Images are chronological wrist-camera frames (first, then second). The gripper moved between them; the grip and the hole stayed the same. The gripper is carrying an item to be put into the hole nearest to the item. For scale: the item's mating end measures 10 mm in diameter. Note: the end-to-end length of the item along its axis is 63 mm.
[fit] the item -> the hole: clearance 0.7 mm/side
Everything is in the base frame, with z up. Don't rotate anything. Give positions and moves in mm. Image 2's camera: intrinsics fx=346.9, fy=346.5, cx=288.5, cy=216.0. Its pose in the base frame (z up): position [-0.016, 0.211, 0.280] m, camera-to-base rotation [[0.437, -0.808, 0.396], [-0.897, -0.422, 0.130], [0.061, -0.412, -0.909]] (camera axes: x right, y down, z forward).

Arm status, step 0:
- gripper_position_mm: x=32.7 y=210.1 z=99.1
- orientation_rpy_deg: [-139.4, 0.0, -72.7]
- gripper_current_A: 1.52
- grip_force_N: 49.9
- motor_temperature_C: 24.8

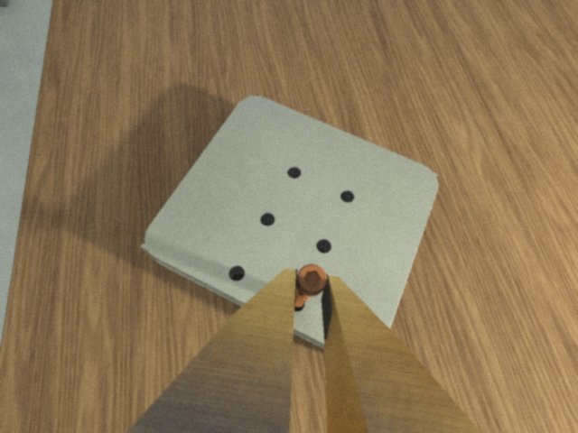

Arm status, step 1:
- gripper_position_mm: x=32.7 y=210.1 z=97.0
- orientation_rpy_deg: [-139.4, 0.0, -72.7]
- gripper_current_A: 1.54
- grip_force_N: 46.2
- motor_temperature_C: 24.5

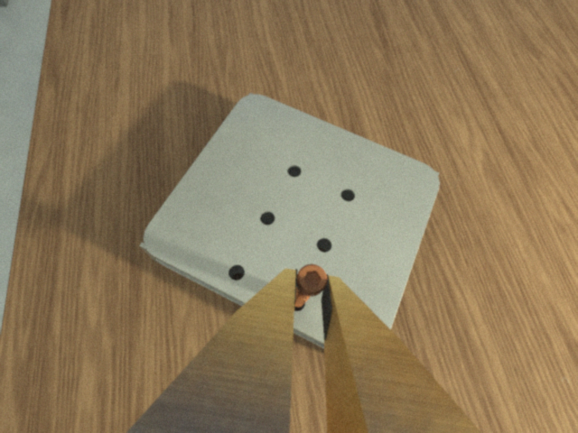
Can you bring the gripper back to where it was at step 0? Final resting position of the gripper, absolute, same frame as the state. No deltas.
x=32.7 y=210.1 z=99.1

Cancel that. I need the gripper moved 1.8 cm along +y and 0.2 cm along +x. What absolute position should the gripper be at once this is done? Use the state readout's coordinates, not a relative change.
x=34.7 y=228.1 z=97.0
